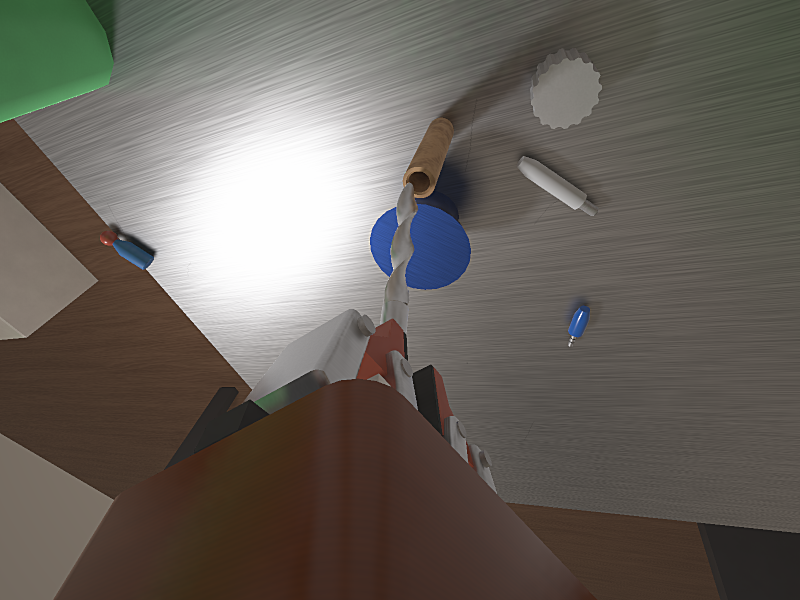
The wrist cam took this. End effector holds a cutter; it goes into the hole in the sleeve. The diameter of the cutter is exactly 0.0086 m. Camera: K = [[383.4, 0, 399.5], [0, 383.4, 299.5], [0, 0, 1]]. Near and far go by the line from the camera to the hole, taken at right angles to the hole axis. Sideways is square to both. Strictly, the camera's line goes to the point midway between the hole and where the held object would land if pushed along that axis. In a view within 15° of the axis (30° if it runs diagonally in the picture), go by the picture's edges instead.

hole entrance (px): [418, 182]
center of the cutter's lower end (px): [409, 191]
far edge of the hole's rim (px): [414, 192]
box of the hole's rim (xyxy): [407, 172, 429, 193]
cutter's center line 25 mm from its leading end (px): [404, 235]
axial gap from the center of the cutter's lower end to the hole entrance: 0.004 m
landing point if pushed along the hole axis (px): [411, 187]
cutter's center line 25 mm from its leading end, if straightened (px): [395, 222]
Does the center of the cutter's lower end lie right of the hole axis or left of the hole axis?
left
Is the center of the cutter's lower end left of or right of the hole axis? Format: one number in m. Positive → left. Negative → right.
0.002
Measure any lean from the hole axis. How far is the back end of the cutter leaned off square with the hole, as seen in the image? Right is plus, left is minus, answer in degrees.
11°
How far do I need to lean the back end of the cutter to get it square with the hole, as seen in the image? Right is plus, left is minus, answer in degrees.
-11°
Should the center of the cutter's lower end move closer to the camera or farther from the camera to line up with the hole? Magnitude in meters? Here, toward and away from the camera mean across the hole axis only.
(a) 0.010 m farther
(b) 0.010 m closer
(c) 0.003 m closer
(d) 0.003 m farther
c
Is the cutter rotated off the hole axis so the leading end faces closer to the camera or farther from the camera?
closer
